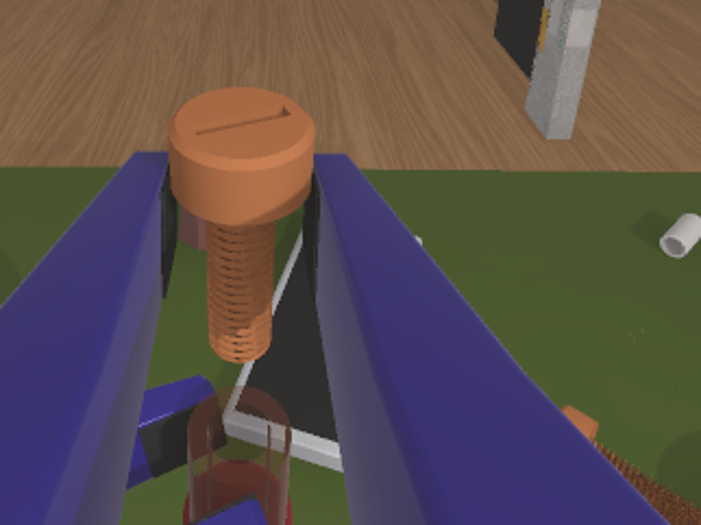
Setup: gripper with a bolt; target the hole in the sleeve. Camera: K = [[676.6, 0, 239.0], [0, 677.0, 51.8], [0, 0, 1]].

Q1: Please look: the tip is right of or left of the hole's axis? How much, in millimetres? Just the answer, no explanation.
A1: 0 mm
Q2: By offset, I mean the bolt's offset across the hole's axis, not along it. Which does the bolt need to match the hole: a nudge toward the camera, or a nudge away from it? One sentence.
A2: It needs a nudge toward the camera.
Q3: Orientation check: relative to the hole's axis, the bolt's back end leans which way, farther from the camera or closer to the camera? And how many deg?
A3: 0°
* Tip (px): [239, 337]
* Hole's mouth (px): [239, 431]
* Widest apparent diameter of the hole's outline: 64 px
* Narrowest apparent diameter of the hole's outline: 60 px
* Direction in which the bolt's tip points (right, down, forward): [0.00, 0.89, 0.45]
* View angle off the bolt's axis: 40°
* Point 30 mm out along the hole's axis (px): [240, 324]
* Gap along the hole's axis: 25 mm
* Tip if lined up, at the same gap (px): [240, 344]
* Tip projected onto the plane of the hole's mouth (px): [238, 424]
